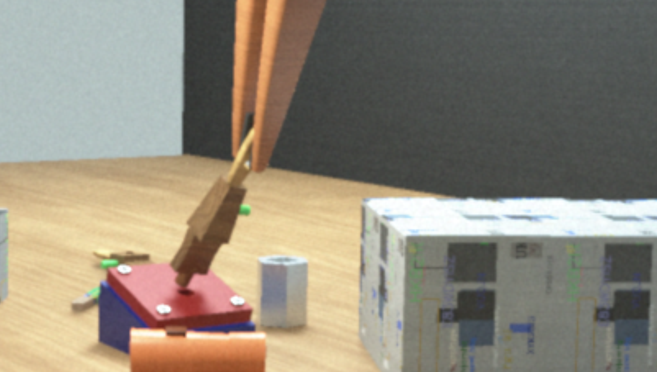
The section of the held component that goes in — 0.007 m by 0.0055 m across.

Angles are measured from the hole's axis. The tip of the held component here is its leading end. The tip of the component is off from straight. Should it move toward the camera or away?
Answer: toward
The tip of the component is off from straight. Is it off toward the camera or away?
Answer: away
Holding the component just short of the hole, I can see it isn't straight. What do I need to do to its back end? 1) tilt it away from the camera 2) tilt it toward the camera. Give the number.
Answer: 1
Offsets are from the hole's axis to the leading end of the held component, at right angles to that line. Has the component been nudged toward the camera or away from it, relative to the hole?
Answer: Away from it
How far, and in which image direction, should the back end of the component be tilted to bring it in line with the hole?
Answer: 16° to the left
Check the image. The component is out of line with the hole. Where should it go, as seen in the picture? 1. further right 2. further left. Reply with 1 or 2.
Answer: 1
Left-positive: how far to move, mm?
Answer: -3 mm
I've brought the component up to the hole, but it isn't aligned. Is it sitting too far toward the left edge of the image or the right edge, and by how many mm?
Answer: The left edge, 3 mm
